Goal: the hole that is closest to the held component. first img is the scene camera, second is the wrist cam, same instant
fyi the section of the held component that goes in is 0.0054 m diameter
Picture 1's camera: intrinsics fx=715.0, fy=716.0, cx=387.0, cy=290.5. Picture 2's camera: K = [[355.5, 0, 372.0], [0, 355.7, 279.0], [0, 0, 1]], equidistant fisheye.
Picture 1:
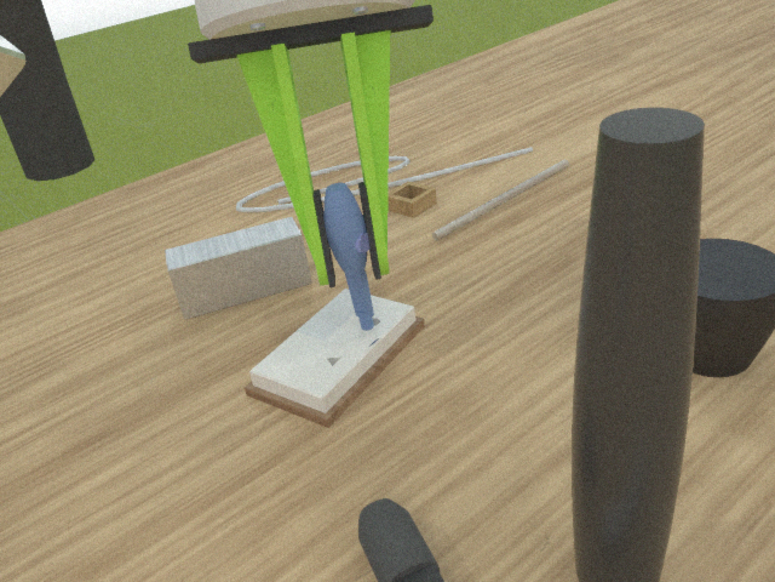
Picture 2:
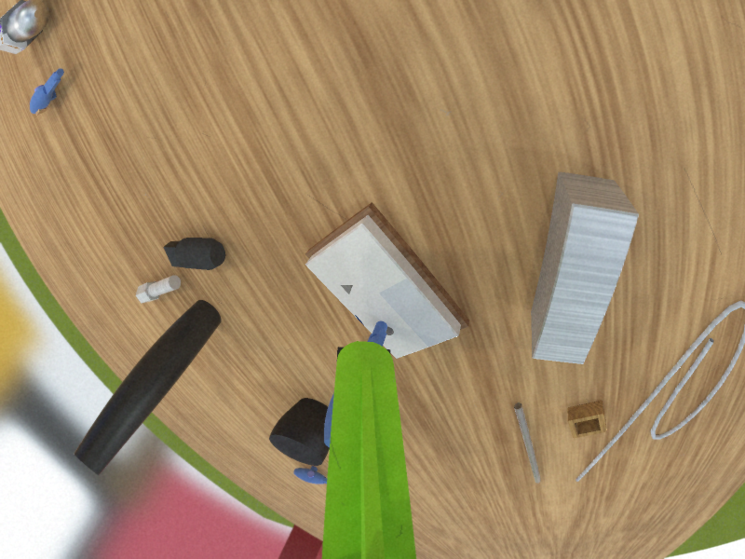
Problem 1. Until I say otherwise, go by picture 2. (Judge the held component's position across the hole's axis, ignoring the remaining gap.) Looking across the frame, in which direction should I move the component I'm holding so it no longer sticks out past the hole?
To the right.
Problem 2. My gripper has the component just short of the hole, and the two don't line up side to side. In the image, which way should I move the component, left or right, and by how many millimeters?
Right, 3 mm
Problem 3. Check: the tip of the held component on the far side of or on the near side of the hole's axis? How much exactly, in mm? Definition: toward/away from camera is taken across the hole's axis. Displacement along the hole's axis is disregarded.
near side, 2 mm
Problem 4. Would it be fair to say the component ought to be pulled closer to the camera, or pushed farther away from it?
pushed
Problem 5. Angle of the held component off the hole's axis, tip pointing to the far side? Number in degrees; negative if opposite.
3
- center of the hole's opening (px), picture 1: (373, 322)
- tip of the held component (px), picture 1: (367, 327)
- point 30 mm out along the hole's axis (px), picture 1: (362, 259)
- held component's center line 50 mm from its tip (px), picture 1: (342, 216)
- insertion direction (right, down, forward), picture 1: [0.12, 0.83, 0.54]
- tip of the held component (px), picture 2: (381, 325)
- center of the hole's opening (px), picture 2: (387, 330)
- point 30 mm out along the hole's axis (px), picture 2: (366, 382)
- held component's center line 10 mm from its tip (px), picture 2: (375, 340)
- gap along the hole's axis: 0 mm
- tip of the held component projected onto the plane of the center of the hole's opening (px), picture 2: (382, 324)
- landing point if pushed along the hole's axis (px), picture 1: (367, 327)
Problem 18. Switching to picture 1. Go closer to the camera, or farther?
Farther.
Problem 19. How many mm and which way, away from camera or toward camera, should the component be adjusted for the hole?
3 mm away from the camera.
